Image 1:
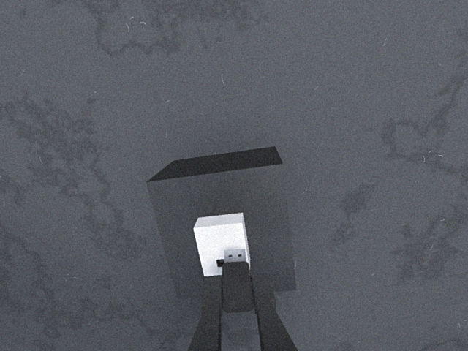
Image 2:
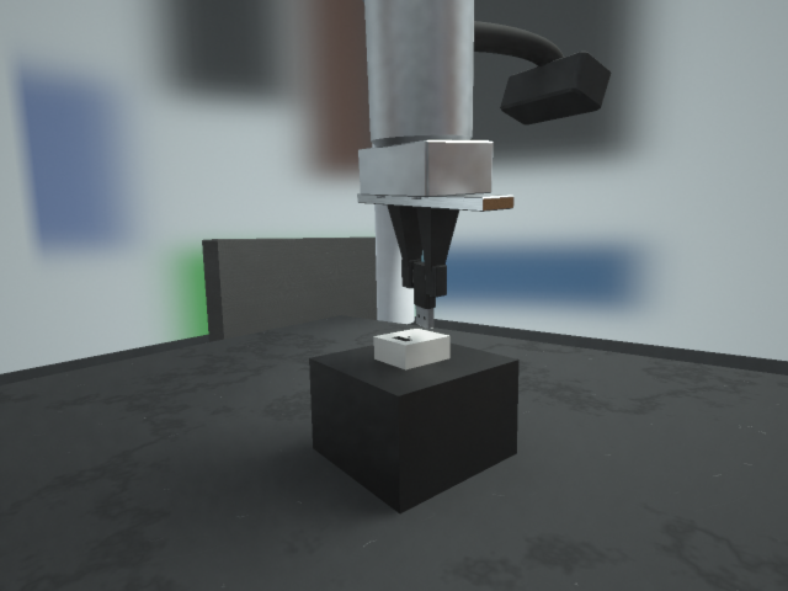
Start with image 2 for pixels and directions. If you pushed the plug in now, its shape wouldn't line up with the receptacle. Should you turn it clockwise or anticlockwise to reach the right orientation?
Turn it anticlockwise.
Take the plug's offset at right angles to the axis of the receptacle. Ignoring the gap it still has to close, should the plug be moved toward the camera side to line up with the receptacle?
Yes
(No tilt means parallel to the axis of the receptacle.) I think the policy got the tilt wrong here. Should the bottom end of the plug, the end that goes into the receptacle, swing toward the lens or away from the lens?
toward
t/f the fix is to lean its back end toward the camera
false
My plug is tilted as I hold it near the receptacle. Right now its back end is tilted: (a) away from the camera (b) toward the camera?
b
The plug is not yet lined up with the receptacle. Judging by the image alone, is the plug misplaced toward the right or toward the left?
Toward the right
